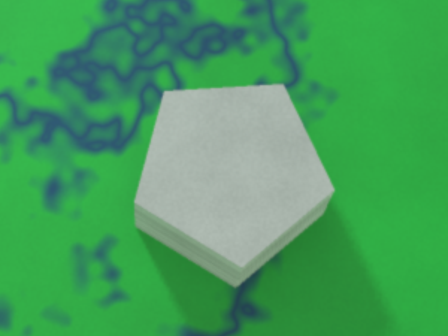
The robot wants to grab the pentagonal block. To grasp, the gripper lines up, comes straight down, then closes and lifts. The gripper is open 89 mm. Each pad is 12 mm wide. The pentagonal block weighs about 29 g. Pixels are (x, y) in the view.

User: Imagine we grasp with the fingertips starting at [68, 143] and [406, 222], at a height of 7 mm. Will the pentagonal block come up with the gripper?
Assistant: Yes.
